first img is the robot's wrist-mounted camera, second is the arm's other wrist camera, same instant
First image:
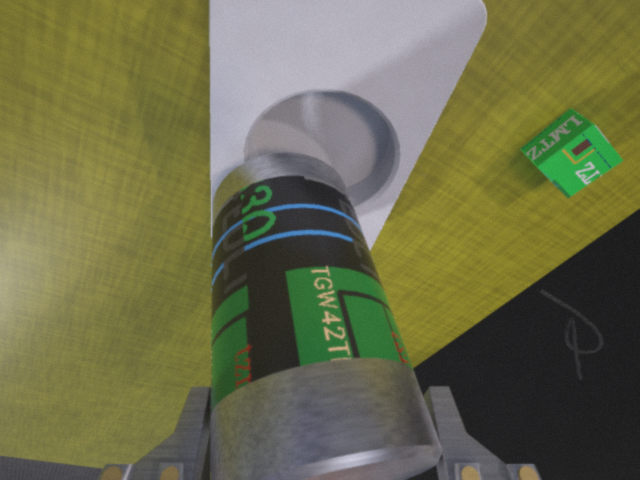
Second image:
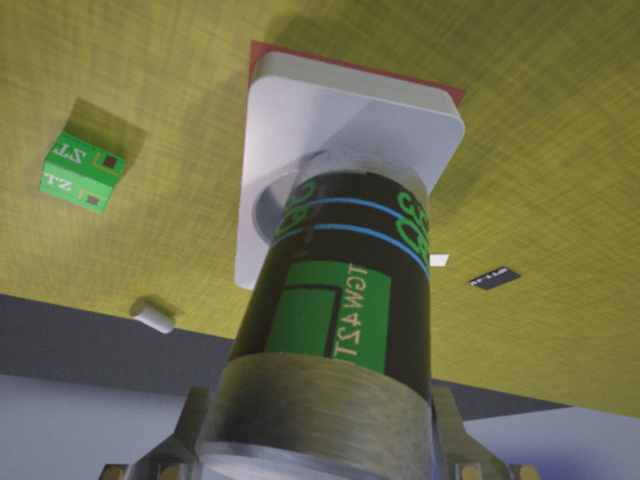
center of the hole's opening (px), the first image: (321, 164)
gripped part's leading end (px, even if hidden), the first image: (281, 206)
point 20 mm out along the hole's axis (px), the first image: (322, 193)
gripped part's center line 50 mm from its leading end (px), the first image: (297, 293)
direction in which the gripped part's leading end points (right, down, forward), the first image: [-0.19, -0.74, 0.65]
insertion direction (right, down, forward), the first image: [0.00, -0.75, 0.66]
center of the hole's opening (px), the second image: (318, 221)
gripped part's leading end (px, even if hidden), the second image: (358, 202)
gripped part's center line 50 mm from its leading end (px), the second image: (343, 289)
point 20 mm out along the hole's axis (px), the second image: (318, 250)
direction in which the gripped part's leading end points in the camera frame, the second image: [0.19, -0.74, 0.65]
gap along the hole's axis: 7.0 mm
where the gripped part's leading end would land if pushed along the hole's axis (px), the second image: (357, 192)
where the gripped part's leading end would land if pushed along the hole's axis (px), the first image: (282, 196)
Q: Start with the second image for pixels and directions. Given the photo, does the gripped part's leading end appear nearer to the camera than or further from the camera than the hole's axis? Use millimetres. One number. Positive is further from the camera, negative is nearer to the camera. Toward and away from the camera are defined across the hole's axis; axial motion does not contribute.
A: -18.3
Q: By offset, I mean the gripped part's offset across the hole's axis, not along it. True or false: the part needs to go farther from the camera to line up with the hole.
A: True
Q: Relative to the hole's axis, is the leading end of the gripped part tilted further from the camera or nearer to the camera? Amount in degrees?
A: further, 1°
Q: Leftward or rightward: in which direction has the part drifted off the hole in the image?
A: Rightward
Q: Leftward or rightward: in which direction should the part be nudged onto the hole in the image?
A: Leftward
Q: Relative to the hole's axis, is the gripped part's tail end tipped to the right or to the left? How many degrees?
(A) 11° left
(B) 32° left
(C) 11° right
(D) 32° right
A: A
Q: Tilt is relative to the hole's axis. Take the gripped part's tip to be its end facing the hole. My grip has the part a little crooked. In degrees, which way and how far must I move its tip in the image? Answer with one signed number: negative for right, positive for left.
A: 11°
